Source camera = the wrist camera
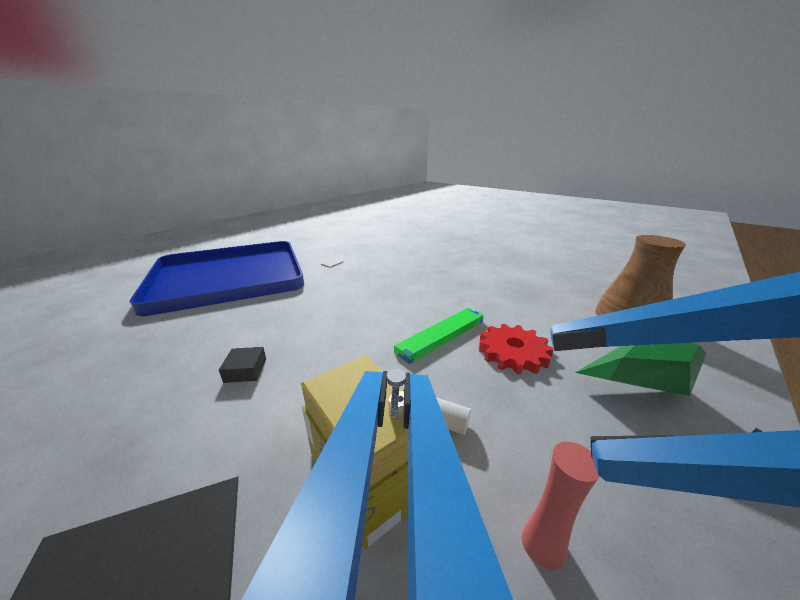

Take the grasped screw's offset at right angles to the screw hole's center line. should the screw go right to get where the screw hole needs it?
yes
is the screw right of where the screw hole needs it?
no
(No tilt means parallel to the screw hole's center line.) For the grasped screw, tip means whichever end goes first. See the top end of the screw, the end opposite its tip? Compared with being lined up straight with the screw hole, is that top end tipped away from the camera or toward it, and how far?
Toward the camera, 3 degrees.
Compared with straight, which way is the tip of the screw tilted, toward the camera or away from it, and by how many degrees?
Away from the camera, 3°
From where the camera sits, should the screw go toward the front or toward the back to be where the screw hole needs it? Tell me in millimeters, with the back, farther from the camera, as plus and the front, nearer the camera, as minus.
+9 mm
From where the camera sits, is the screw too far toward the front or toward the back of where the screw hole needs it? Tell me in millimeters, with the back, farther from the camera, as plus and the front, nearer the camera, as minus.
-9 mm
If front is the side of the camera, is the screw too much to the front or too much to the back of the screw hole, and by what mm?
Too much to the front, 9 mm.
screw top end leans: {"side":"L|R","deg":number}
{"side":"R","deg":3}
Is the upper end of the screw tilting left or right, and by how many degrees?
Right, 3 degrees
